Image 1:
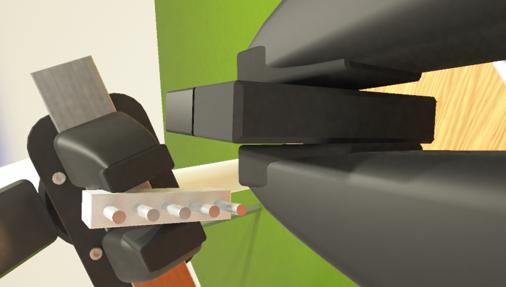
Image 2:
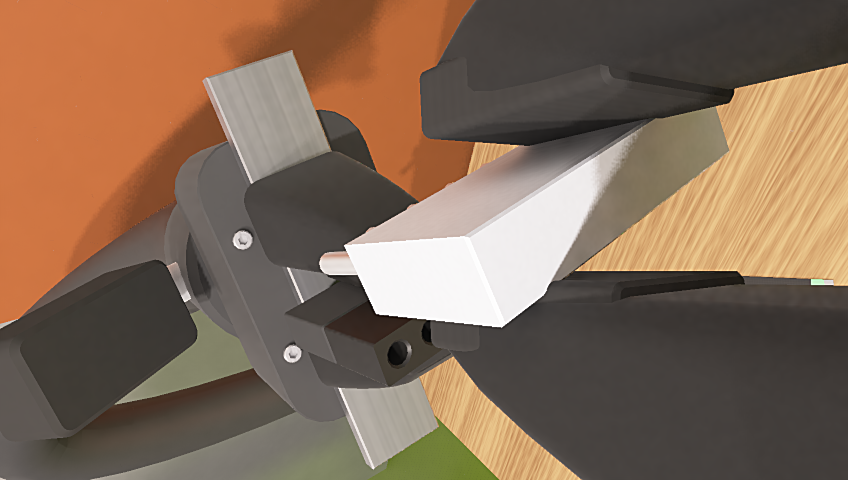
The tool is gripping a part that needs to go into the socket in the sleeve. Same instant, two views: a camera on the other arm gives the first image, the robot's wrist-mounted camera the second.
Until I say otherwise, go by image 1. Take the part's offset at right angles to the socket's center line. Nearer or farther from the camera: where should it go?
farther

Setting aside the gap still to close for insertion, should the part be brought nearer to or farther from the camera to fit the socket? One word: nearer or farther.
farther

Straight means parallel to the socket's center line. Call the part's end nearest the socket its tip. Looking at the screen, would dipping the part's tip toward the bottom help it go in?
Yes

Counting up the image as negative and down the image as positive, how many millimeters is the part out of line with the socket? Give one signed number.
+27.6 mm
